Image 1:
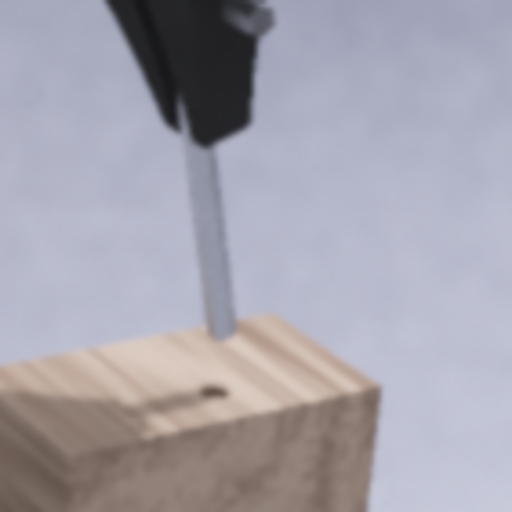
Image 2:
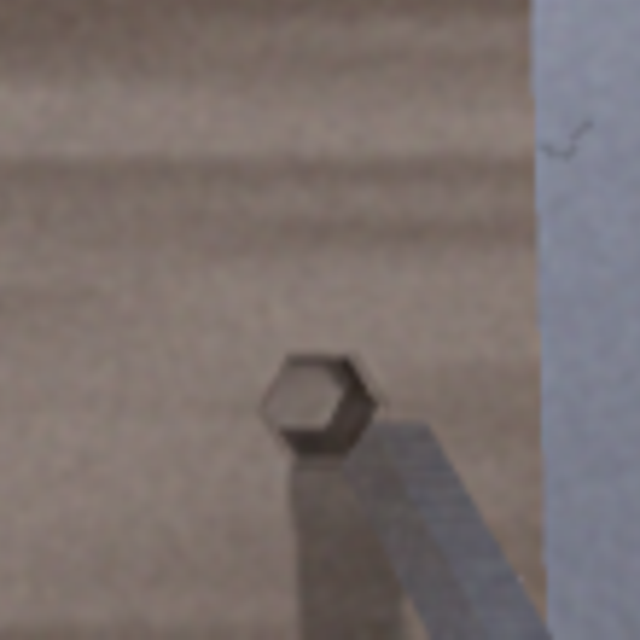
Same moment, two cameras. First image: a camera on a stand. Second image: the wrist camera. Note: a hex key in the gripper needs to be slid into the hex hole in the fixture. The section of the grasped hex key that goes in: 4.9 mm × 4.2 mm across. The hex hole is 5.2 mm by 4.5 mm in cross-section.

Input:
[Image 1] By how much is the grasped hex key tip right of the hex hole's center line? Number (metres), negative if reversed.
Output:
0.001

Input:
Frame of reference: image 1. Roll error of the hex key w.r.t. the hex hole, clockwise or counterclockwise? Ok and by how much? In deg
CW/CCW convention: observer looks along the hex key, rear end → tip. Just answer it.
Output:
0 degrees

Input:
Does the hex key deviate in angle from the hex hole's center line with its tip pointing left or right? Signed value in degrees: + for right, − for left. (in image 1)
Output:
10

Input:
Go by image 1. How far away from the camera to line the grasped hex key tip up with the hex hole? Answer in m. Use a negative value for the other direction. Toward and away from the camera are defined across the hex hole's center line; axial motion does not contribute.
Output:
0.000

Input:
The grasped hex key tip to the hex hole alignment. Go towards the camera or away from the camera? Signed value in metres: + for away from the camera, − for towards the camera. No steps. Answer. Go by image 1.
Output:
0.000

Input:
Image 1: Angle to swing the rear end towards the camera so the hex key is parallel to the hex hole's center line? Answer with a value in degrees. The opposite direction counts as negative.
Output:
-9

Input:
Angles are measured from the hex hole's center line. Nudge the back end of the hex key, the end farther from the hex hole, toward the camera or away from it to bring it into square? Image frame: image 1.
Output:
Away from it
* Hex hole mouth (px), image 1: (214, 390)
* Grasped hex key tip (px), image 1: (222, 334)
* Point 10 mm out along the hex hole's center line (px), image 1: (219, 334)
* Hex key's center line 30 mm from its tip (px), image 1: (202, 171)
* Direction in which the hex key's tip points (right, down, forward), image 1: [0.07, 0.85, 0.52]
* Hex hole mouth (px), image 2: (325, 410)
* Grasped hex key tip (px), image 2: (394, 463)
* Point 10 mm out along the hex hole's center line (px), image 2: (378, 467)
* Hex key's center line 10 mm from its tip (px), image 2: (460, 582)
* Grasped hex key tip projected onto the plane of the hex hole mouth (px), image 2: (339, 405)
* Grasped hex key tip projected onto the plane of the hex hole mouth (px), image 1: (217, 392)

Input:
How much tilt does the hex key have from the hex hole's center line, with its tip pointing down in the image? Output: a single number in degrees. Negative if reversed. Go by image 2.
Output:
-14

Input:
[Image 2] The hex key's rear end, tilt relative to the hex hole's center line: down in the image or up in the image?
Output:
Down
